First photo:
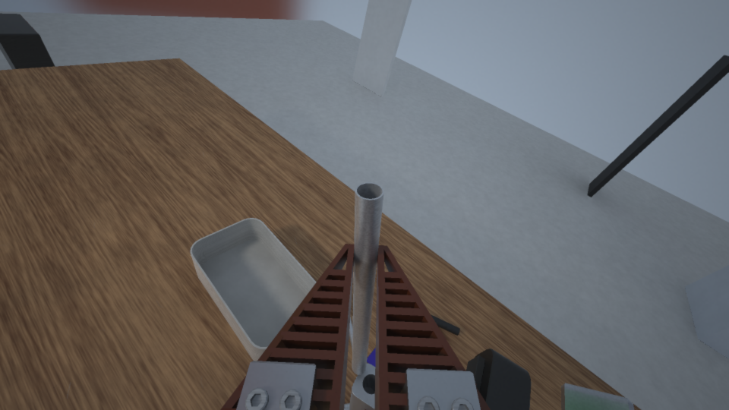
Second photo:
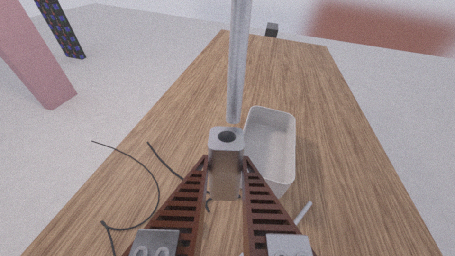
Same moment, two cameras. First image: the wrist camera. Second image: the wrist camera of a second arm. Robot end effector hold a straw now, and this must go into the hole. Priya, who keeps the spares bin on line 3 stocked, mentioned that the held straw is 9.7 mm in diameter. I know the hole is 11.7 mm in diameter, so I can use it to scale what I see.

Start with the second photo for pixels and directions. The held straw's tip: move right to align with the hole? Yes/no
No

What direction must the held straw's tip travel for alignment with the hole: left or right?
Left

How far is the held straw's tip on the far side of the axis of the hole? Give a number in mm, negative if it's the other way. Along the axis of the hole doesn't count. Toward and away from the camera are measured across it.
11.8

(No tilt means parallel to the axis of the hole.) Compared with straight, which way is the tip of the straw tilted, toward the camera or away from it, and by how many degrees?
Toward the camera, 2.7°

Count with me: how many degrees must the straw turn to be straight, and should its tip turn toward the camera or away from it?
2.7 degrees, away from the camera.
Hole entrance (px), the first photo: (371, 383)
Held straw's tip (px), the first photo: (359, 366)
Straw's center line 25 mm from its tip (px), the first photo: (360, 351)
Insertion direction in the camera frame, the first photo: [-0.07, 0.75, 0.66]
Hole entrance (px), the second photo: (226, 136)
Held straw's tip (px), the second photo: (233, 120)
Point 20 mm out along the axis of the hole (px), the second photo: (228, 108)
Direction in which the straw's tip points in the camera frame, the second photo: [-0.05, 0.85, 0.53]
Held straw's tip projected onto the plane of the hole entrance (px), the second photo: (232, 125)
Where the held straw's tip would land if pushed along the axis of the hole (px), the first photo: (358, 369)
